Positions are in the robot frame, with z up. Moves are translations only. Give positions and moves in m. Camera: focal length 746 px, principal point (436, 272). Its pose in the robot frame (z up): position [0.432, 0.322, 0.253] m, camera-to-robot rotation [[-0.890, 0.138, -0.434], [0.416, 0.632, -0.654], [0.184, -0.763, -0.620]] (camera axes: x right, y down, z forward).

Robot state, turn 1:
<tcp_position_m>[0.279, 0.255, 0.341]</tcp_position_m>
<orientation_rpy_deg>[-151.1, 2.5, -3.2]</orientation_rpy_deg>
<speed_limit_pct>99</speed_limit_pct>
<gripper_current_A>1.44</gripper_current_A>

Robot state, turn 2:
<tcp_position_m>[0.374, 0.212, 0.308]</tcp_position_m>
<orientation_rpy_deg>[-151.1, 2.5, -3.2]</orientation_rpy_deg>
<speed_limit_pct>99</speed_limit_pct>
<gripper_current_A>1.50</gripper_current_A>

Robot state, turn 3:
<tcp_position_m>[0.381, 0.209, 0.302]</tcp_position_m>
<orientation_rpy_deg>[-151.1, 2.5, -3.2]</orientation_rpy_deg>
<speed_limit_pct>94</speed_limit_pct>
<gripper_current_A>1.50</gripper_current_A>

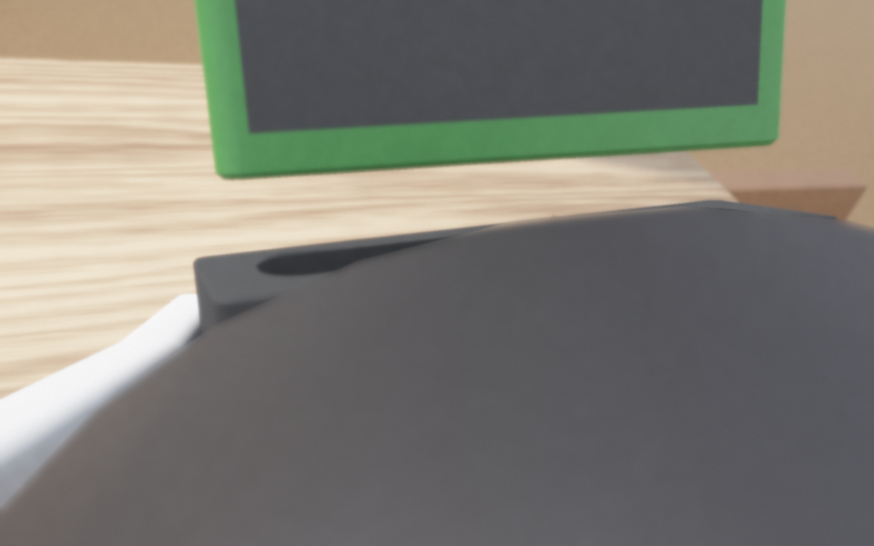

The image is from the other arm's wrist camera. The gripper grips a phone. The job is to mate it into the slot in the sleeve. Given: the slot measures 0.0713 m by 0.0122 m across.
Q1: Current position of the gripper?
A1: [0.381, 0.209, 0.302]

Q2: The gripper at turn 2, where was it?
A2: [0.374, 0.212, 0.308]

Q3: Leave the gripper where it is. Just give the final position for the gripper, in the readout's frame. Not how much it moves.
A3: [0.381, 0.209, 0.302]

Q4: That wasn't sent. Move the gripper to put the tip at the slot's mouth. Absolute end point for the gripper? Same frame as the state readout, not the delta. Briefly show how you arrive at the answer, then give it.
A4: Now at [0.381, 0.209, 0.302]
Move by [-0.006, 0.002, -0.011]
x: 0.381 - 0.006 = 0.375
y: 0.209 + 0.002 = 0.211
z: 0.302 - 0.011 = 0.291
Final answer: [0.375, 0.211, 0.291]
